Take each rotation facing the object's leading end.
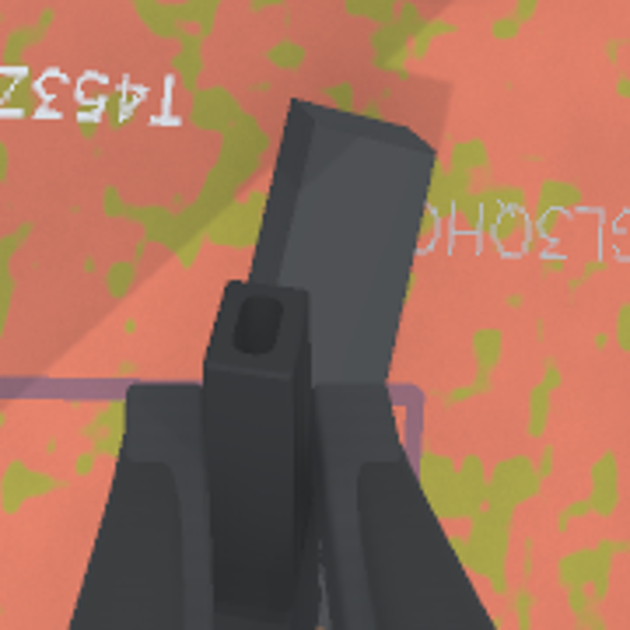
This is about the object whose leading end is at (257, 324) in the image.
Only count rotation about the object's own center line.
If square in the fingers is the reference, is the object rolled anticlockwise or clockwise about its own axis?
Clockwise
